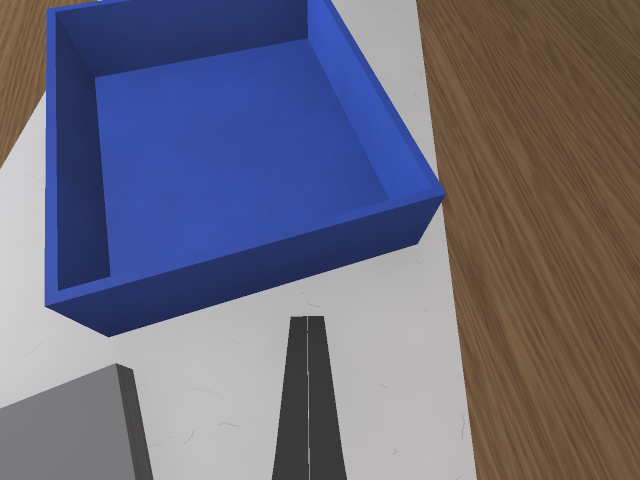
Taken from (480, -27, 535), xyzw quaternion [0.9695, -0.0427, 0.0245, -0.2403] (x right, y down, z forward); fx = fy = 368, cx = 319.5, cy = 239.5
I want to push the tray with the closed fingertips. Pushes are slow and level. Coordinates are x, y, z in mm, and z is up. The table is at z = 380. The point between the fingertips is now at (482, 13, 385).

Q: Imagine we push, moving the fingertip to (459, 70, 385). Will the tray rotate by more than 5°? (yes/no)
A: no

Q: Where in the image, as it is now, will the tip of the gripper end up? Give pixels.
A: (249, 212)
